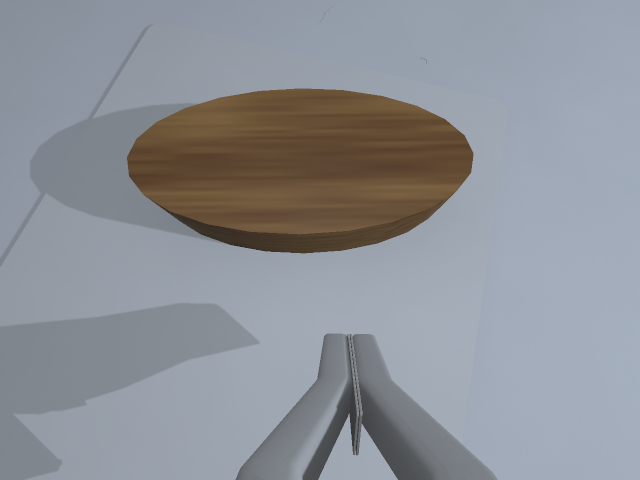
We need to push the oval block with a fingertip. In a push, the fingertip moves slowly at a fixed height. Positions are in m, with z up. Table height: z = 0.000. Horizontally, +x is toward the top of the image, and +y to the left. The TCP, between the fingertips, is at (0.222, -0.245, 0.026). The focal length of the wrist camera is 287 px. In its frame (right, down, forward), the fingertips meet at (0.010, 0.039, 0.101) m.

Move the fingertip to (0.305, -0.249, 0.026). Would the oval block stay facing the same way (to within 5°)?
No.

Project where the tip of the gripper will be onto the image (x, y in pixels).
(353, 147)

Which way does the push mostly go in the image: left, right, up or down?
up

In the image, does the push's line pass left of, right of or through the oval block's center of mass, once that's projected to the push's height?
Right of it
